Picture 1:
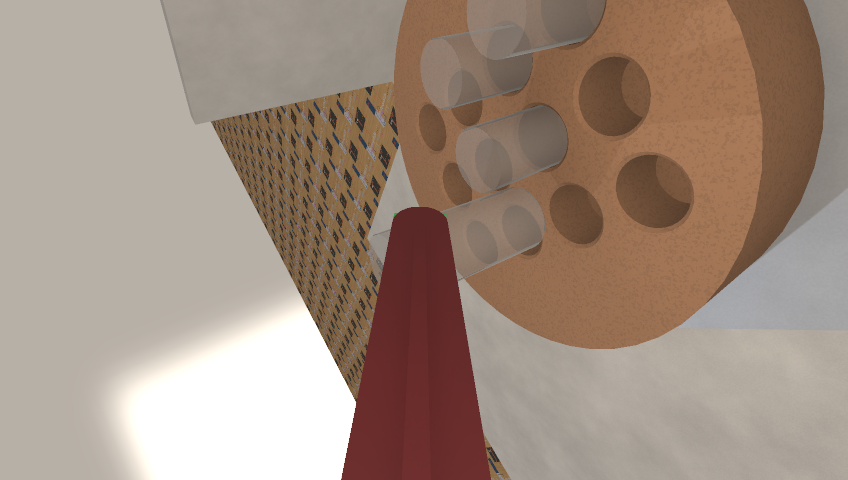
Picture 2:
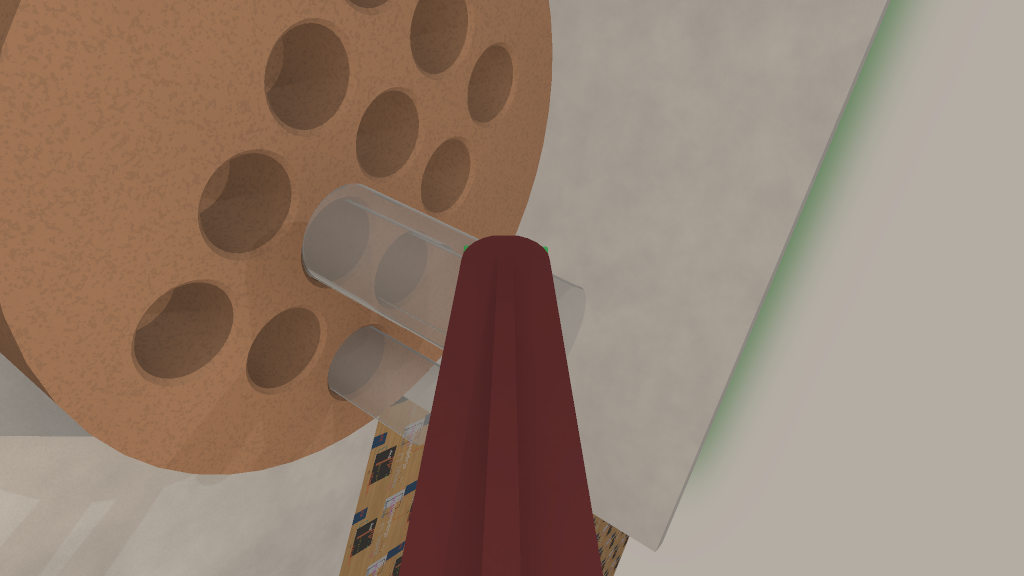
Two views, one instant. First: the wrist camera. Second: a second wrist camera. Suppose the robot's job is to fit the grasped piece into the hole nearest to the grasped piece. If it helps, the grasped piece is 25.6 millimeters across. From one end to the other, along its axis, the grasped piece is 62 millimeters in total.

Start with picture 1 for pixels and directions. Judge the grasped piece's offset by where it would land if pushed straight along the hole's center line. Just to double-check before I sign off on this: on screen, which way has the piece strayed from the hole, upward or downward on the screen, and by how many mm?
Upward, 8.7 mm
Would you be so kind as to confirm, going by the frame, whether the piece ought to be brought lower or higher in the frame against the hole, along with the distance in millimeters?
Lower, 8.7 mm
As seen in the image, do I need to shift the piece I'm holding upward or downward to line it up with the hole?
downward
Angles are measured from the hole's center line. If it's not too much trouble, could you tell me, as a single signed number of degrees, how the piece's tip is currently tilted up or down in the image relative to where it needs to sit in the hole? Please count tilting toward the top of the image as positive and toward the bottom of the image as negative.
-3°
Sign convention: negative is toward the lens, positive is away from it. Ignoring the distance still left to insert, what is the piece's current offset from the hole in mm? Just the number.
3.0
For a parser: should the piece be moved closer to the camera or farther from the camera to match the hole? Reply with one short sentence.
It should be moved closer to the camera.
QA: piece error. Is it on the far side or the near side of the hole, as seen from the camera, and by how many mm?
Far side, 3.0 mm
